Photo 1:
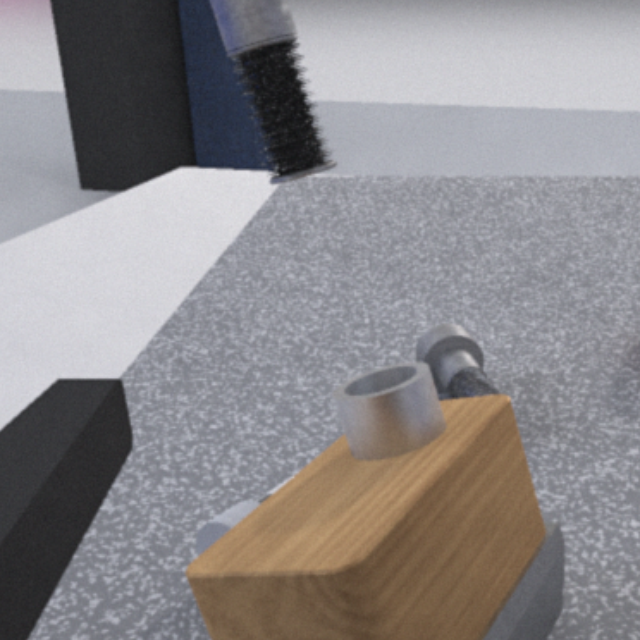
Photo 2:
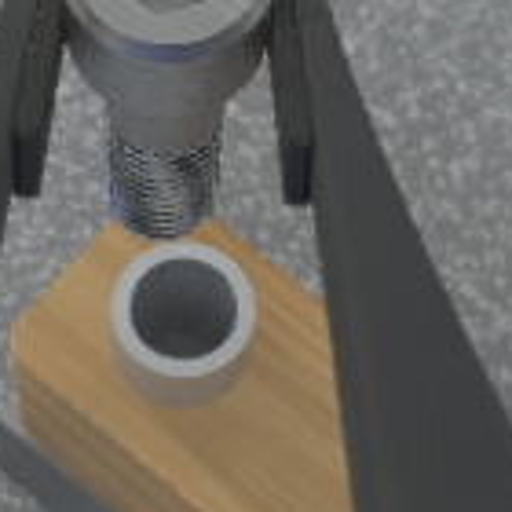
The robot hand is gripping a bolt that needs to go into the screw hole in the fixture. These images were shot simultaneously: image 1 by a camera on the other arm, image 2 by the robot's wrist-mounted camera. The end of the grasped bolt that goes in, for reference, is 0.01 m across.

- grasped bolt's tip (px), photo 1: (304, 175)
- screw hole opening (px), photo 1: (380, 380)
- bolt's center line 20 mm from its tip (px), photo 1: (257, 27)
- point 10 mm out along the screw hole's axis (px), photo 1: (360, 315)
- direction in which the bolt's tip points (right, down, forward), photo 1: [0.26, 0.92, 0.29]
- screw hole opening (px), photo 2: (183, 308)
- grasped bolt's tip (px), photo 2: (161, 193)
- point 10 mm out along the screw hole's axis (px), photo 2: (185, 269)
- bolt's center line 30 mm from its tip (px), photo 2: (166, 26)
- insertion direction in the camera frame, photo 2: [-0.02, 0.50, 0.87]
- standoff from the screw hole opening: 30.6 mm
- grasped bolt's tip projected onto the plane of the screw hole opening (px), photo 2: (157, 321)
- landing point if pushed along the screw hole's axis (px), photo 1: (368, 379)
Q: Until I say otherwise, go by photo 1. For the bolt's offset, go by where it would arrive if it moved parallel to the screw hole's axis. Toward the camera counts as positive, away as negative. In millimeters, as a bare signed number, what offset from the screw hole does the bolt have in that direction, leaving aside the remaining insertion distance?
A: -2.4
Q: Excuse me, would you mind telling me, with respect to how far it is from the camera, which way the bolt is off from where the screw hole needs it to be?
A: Too far from the camera
